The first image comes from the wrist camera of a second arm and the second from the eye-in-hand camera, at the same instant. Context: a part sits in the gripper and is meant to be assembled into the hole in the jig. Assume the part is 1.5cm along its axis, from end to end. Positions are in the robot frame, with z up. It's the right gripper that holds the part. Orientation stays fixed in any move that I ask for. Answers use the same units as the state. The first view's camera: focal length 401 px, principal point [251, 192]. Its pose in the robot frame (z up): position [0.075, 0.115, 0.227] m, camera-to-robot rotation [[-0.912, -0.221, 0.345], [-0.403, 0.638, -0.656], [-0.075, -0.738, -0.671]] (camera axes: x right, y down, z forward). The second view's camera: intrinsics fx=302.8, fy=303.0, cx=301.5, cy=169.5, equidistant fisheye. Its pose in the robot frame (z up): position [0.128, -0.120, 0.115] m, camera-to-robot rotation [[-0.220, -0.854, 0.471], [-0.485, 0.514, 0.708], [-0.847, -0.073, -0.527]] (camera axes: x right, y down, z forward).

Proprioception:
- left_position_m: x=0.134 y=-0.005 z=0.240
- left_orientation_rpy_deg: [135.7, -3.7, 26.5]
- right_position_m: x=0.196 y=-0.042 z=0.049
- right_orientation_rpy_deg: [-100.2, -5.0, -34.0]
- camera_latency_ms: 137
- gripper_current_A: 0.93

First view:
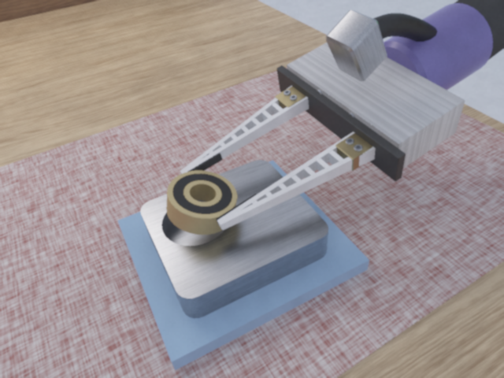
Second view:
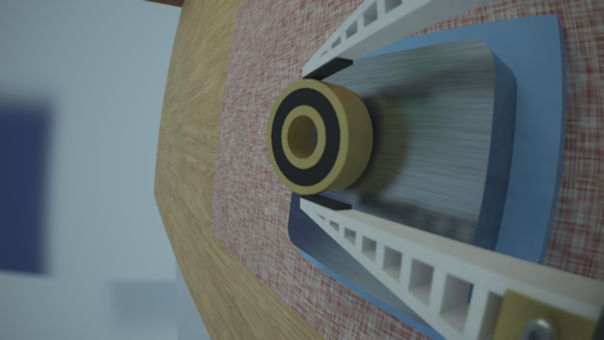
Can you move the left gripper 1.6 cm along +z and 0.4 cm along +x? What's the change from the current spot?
x=0.004 y=0.000 z=0.016
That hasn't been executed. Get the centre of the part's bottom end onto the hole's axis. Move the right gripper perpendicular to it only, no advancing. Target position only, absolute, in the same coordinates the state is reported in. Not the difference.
x=0.199 y=-0.038 z=0.049
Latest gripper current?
0.93 A
